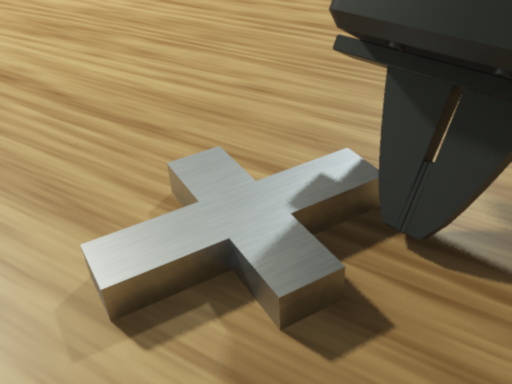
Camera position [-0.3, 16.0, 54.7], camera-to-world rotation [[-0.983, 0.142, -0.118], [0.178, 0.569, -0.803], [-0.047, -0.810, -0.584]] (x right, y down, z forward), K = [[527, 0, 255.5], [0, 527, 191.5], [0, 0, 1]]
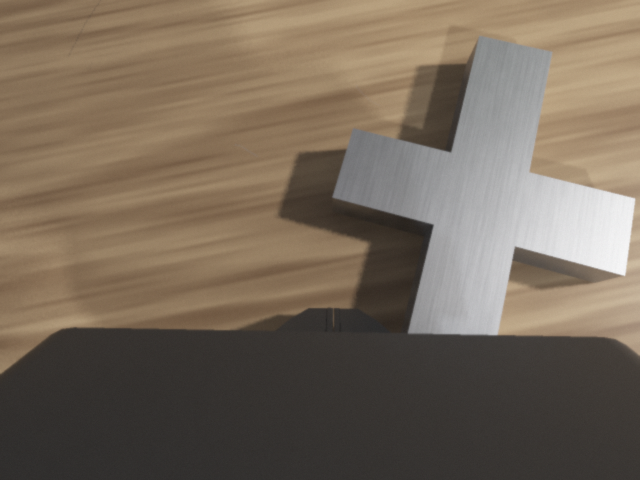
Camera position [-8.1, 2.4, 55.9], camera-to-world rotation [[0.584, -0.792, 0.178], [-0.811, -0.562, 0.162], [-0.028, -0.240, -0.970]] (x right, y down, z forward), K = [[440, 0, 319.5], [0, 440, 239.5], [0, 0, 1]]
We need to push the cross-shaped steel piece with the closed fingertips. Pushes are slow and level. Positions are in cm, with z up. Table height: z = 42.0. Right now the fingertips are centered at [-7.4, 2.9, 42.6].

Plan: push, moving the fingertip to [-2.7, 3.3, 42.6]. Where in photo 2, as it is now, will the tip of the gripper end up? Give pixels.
[406, 190]

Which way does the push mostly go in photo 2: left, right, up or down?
up

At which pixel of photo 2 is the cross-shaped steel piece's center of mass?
[474, 205]

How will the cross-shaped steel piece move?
It slides, and turns clockwise by about 10° (seen from above).
